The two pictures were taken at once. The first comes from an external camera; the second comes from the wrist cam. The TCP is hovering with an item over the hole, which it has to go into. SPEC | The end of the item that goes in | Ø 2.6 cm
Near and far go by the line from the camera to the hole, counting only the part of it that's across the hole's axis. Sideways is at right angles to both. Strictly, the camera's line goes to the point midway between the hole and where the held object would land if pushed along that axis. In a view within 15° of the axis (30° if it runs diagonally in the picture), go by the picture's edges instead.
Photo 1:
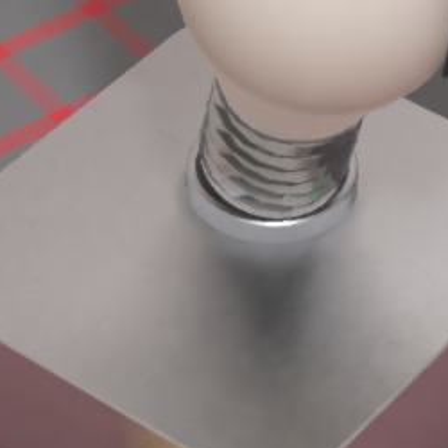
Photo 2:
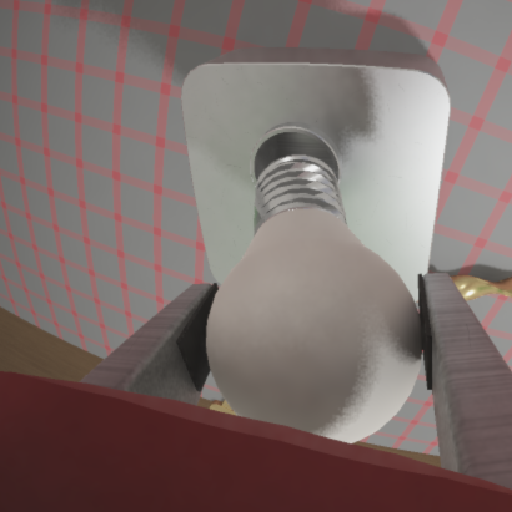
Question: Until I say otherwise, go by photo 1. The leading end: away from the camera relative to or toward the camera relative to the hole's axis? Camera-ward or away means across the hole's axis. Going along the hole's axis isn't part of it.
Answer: toward
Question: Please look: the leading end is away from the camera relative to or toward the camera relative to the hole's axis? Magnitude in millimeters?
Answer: 3.8 mm toward
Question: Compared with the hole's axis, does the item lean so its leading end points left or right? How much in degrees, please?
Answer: 8° left
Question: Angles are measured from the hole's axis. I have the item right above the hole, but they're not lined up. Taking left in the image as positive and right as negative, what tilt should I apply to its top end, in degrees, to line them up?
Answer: 8°
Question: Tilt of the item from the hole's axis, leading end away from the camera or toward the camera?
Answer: away
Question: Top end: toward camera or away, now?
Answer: toward
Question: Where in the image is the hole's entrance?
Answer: (272, 165)
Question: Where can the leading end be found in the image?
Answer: (272, 156)
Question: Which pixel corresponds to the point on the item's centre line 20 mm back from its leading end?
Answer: (290, 91)
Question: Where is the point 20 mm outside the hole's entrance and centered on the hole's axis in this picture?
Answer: (274, 74)
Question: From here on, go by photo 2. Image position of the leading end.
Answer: (296, 188)
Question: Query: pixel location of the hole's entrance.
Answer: (293, 171)
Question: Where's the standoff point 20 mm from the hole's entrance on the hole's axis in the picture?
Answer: (275, 203)
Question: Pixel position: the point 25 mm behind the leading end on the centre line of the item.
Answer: (302, 245)
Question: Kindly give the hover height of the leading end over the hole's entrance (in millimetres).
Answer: 5.3
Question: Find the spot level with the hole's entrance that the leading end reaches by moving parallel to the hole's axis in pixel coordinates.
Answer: (300, 181)
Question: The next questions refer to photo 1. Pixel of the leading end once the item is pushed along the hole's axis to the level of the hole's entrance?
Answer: (271, 179)
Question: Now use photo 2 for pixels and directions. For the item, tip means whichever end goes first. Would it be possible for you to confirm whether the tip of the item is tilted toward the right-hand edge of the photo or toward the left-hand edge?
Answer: It is tilted toward the left-hand edge.
